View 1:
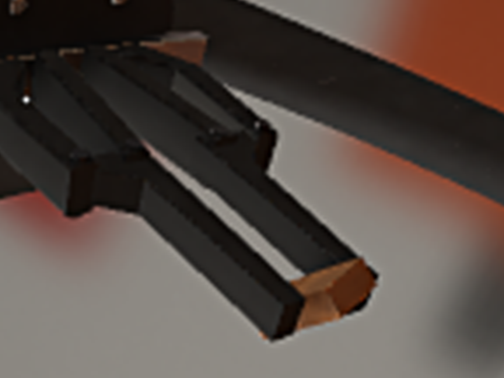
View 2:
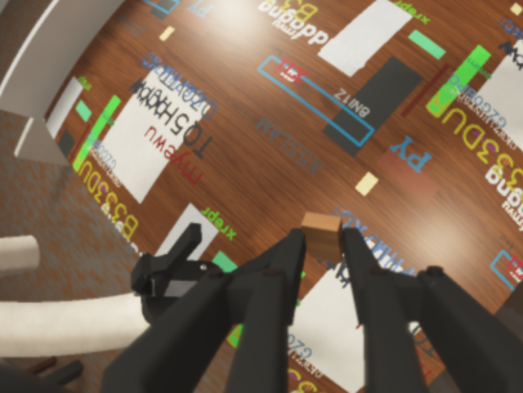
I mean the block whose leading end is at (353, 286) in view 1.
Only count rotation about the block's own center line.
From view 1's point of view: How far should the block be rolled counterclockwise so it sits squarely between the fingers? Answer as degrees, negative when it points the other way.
-16.2
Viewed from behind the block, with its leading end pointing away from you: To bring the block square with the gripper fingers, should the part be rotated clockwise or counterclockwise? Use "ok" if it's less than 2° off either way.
counterclockwise
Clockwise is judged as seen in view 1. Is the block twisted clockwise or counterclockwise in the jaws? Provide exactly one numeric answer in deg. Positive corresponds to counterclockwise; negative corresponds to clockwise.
16.2
